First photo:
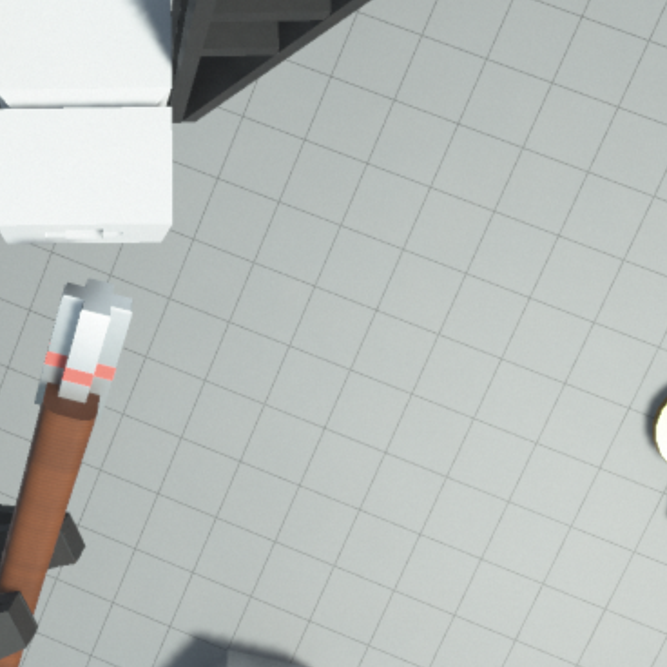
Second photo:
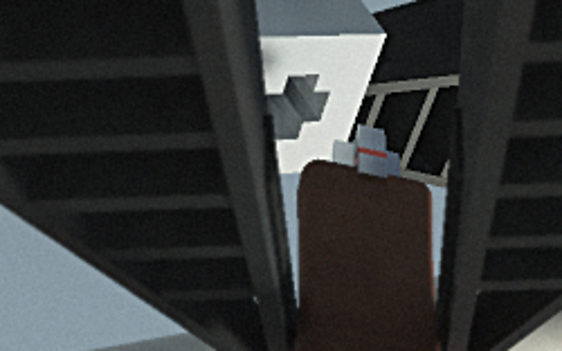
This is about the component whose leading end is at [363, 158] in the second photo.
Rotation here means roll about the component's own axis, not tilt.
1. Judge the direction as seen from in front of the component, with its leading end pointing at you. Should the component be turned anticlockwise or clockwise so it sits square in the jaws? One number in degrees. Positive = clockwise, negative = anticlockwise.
+15
